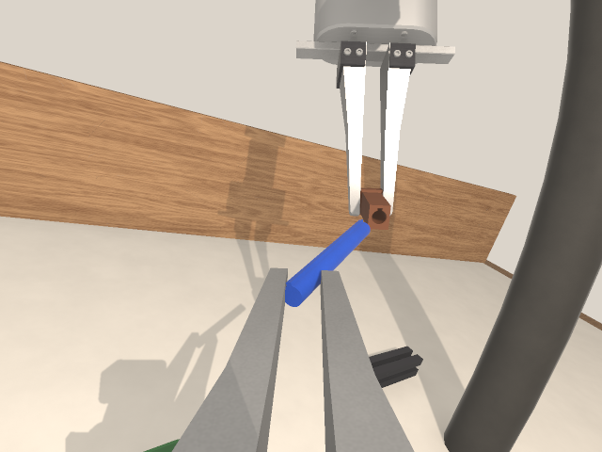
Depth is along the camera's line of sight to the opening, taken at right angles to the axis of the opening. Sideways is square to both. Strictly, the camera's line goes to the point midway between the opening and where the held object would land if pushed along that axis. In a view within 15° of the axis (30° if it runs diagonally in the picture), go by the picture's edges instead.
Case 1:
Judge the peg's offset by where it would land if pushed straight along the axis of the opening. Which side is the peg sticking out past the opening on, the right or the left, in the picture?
left

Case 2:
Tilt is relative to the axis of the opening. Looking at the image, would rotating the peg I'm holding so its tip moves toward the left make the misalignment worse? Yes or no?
No

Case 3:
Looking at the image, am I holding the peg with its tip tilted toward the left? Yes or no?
No

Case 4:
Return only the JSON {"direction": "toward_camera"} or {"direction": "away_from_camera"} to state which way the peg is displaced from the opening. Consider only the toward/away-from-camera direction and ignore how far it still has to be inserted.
{"direction": "toward_camera"}

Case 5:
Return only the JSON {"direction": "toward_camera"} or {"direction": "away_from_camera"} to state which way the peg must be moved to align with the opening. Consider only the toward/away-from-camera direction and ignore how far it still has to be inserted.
{"direction": "away_from_camera"}

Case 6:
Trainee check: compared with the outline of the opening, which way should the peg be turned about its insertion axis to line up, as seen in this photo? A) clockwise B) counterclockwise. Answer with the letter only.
A

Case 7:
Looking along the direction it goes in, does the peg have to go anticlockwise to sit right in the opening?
No

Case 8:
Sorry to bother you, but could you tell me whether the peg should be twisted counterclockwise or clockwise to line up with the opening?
Clockwise
